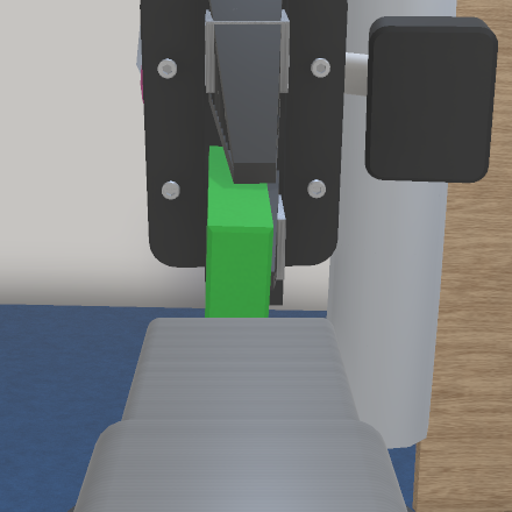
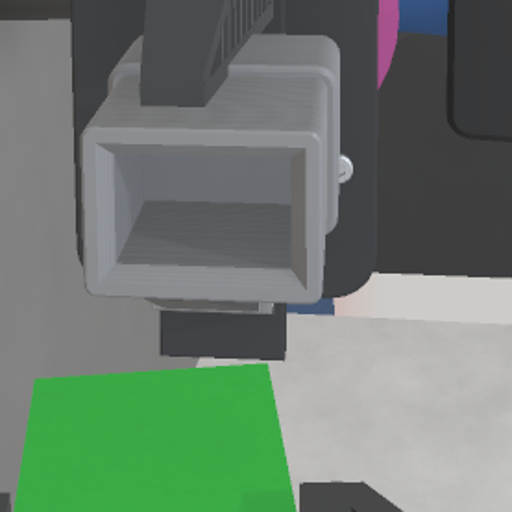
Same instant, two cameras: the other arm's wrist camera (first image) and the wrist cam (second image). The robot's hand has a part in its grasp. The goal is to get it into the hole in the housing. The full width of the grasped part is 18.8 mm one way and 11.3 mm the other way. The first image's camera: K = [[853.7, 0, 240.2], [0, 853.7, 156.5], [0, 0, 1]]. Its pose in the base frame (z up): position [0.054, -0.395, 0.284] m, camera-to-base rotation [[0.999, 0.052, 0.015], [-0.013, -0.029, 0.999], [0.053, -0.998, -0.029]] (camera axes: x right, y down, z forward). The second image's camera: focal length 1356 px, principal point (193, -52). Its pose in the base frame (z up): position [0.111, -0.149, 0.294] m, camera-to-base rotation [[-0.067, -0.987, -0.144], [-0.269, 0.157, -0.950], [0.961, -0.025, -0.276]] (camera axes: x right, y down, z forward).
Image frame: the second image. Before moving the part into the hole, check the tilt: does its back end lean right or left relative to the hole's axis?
Right

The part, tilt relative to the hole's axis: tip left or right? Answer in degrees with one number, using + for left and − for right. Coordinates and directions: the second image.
9.0

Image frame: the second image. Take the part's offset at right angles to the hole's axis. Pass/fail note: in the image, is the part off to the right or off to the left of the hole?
Off to the right

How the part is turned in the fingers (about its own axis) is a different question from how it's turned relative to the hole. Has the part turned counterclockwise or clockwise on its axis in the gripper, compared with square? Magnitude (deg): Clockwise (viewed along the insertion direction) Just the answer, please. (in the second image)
Counterclockwise, 2.3 degrees

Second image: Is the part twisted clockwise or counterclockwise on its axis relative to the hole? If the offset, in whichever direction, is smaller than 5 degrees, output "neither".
neither

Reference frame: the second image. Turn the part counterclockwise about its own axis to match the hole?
No
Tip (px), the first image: (238, 277)
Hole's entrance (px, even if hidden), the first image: (240, 432)
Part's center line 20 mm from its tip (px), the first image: (236, 230)
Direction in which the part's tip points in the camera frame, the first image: [0.03, 0.33, -0.94]
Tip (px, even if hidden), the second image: (155, 430)
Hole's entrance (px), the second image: (200, 216)
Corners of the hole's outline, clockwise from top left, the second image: (110, 158), (290, 162), (290, 275), (113, 269)
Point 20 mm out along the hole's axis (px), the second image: (178, 282)
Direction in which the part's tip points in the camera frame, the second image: [-0.04, -0.17, 0.98]
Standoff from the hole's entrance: 50 mm
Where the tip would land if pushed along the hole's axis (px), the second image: (217, 219)
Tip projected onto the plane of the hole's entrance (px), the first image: (237, 417)
